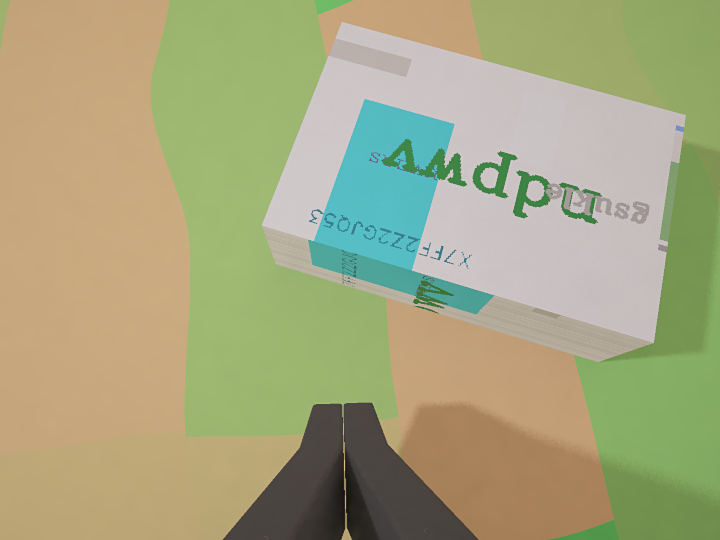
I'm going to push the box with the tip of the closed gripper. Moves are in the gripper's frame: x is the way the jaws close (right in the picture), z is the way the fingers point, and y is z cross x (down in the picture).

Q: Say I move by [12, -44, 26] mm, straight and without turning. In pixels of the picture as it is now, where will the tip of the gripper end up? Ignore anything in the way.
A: [382, 244]

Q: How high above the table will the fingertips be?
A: 28 mm

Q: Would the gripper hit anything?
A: Yes

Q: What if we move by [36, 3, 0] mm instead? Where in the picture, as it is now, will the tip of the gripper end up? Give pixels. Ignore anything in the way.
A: [488, 448]

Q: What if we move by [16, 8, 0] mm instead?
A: [408, 469]

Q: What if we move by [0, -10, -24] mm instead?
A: [344, 459]

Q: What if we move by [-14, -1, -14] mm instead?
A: [279, 473]

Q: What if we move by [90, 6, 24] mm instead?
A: [645, 408]
